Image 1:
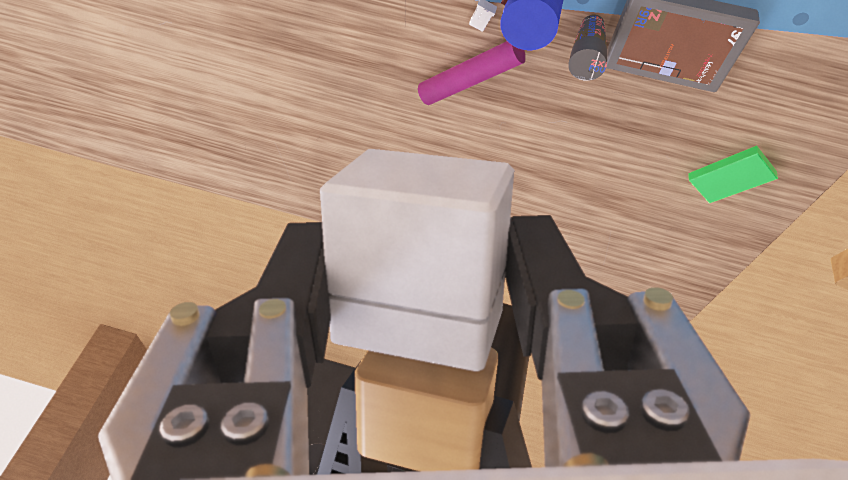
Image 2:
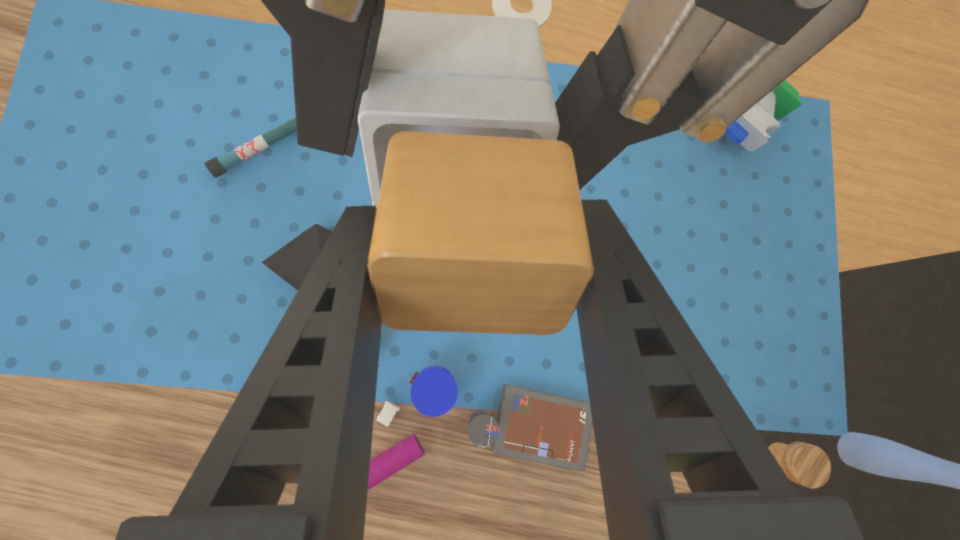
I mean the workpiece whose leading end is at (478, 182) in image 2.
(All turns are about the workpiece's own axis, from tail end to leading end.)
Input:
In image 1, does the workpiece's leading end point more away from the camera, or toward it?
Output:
toward
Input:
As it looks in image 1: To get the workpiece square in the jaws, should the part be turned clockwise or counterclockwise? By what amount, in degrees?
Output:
clockwise, 5°
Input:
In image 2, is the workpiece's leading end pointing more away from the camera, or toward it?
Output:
away
